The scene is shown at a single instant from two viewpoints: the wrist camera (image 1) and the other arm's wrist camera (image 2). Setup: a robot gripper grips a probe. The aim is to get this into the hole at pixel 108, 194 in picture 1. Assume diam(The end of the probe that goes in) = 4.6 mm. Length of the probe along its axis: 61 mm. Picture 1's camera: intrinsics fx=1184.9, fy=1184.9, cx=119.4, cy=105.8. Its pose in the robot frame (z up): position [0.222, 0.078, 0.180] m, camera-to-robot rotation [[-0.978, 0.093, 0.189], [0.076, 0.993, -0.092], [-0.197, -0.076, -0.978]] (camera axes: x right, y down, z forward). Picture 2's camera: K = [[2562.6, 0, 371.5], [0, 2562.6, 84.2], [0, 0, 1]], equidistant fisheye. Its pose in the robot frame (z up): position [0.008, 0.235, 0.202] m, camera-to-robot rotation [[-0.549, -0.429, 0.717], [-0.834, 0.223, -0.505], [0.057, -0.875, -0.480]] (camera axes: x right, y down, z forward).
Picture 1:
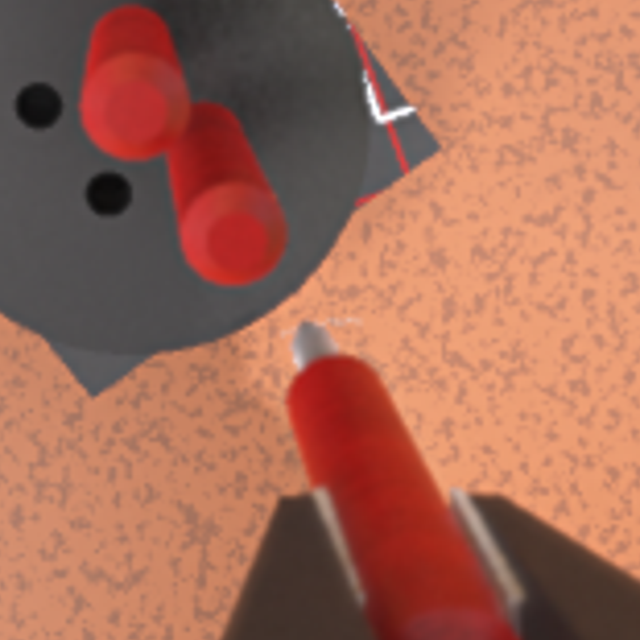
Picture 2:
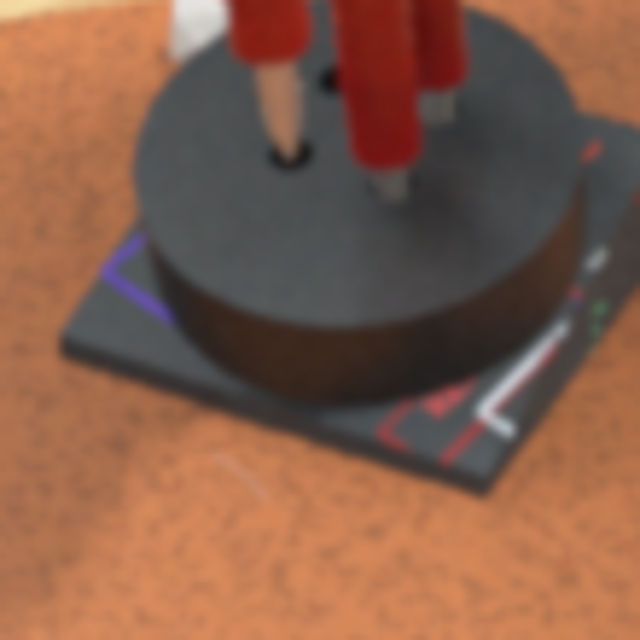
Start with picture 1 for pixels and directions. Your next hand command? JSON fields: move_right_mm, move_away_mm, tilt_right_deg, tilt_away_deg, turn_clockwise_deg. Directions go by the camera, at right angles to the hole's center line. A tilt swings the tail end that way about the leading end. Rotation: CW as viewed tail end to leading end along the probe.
{"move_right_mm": -19.6, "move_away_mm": -12.4, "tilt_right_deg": 0, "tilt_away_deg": 0, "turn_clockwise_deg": 0}
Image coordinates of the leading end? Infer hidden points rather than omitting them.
(303, 321)
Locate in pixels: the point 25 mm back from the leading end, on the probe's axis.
(345, 423)
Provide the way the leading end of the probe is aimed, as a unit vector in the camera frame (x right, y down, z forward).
[0.00, -0.19, 0.98]
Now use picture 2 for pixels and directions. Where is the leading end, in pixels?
(290, 157)
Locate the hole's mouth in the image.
(291, 154)
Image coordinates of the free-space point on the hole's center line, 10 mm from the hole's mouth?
(283, 103)
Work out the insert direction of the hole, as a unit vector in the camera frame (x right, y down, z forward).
[0.09, 0.69, 0.72]
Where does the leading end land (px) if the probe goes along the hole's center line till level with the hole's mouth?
(311, 286)
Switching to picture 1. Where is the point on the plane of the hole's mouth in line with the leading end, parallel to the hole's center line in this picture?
(274, 253)
